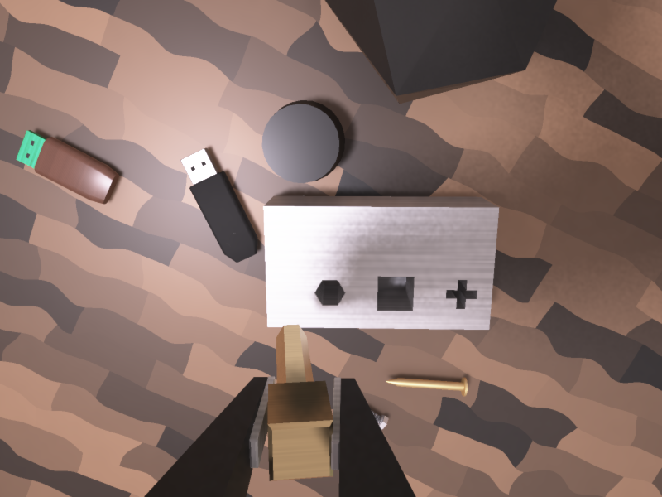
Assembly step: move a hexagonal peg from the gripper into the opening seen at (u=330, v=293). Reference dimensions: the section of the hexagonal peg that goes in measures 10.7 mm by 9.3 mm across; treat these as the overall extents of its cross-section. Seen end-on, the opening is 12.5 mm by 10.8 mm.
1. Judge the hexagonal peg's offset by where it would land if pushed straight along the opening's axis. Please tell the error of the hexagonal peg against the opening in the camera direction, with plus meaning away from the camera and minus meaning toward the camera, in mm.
+7.2 mm
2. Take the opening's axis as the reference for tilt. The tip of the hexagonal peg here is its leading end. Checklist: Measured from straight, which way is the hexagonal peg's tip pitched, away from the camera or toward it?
The tip is pitched 2° away from the camera.
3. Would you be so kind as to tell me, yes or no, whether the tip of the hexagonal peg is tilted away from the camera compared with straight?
Yes
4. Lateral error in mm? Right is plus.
-11.6 mm
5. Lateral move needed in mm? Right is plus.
11.6 mm
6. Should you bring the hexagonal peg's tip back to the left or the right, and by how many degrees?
The right, 8°
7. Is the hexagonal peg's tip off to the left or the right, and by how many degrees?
The left, 8°
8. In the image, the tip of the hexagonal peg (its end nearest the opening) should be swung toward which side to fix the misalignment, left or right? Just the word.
right
